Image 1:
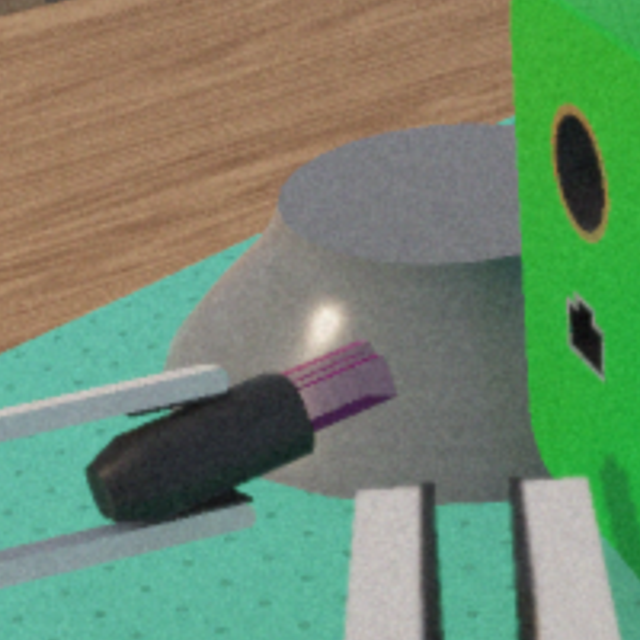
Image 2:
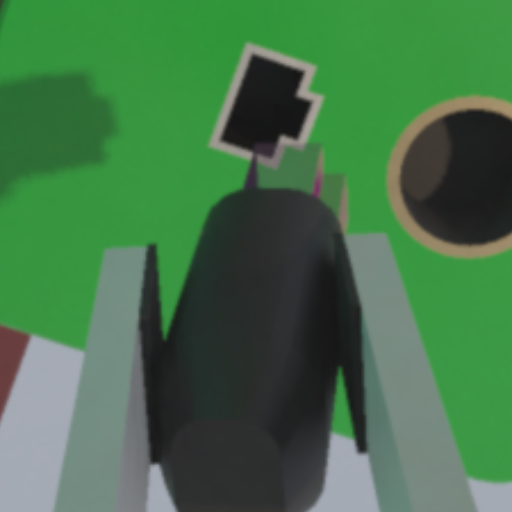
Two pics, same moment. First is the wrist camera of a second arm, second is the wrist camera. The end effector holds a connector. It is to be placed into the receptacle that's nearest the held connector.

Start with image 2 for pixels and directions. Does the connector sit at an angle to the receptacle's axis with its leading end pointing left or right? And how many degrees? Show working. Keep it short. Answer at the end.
Leading end at (292, 194)
30 mm back along its center line: (255, 359)
If it were straight, that would be at (312, 318)
The difference has a component of 62.8 px left
At about 12.39 px/mm, that's 62.8 / 12.39 = 5.1 mm
Its rear end leans asin(5.1 / 30) = 10° that way, so its leading end points right
=> 10° right
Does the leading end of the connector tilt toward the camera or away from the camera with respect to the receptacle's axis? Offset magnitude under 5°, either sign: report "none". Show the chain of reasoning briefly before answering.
If it were straight, the connector would be seen about 20° from end-on
It's seen about 27° from end-on
Its rear end leans 27 - 20 = 7° away from the camera, so its leading end points toward the camera
=> Toward
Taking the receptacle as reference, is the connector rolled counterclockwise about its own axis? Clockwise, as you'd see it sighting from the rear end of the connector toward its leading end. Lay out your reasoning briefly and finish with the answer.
Across its leading end, its midline runs from (248, 194) to (335, 194)
Matched to the receptacle, that would run from (251, 179) to (333, 210)
So it's rolled about 23° counterclockwise
=> Yes
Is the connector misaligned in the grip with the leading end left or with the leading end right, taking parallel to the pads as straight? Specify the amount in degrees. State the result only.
9° right
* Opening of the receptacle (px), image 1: (585, 339)
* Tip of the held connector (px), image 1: (377, 374)
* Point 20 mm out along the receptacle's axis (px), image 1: (465, 366)
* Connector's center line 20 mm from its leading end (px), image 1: (259, 424)
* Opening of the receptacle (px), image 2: (262, 106)
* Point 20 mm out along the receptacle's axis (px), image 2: (268, 155)
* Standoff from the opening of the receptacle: 33.8 mm
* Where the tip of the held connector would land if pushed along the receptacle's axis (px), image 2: (277, 104)
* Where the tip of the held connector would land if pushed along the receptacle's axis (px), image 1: (583, 327)
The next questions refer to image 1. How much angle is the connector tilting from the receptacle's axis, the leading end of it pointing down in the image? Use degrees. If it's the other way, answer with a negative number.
-10
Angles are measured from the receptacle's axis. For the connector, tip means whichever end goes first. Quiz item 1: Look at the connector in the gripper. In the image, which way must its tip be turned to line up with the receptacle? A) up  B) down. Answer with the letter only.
B
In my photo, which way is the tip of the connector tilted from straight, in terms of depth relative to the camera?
Away from the camera
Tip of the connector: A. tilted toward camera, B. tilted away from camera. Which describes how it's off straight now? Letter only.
B
